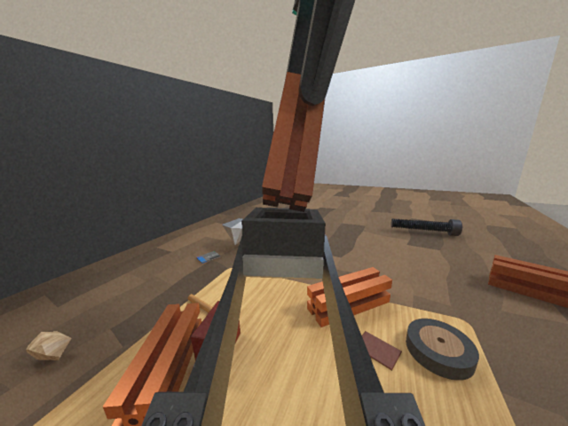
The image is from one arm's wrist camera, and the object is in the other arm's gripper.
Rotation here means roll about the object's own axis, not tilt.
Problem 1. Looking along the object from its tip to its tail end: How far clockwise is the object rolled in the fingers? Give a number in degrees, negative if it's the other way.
-19

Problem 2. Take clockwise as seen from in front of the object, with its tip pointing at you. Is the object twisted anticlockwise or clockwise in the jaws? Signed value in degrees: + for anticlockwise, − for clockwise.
19
